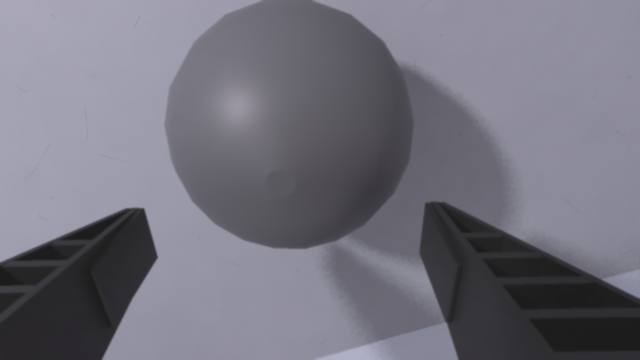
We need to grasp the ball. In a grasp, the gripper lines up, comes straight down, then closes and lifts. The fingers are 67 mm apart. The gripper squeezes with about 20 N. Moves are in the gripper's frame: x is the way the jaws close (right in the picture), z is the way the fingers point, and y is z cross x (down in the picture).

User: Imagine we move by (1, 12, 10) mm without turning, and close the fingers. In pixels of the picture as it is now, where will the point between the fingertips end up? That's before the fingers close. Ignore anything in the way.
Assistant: (296, 246)

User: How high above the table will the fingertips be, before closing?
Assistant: 40 mm

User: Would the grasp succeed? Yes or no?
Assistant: No
